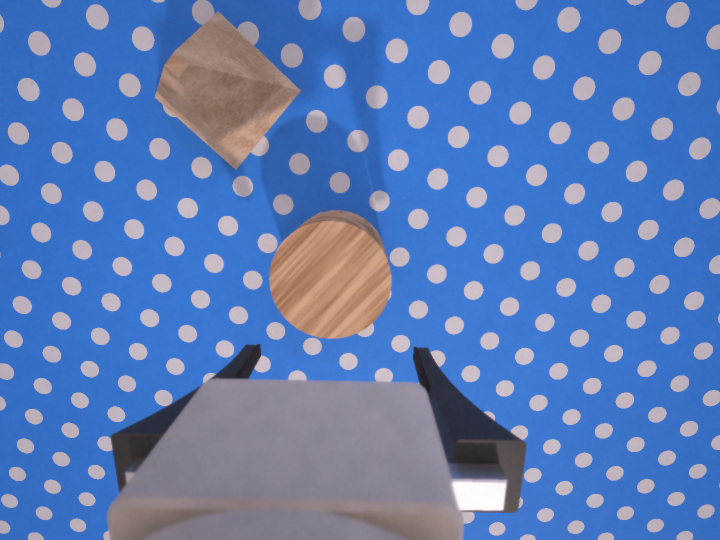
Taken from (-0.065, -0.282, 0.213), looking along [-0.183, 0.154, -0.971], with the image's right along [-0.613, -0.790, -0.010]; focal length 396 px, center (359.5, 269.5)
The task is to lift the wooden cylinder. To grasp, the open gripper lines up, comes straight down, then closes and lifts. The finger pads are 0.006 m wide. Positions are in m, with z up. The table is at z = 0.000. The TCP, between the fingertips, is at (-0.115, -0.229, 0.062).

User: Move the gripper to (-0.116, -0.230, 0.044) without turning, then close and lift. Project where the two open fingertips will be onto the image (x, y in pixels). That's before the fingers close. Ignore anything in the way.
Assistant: (273, 332) and (411, 334)

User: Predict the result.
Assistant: It slips out as the fingers close.

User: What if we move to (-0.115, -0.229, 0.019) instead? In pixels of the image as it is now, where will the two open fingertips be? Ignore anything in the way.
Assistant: (281, 314) and (403, 316)

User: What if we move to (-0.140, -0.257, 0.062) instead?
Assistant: (350, 357) and (502, 359)
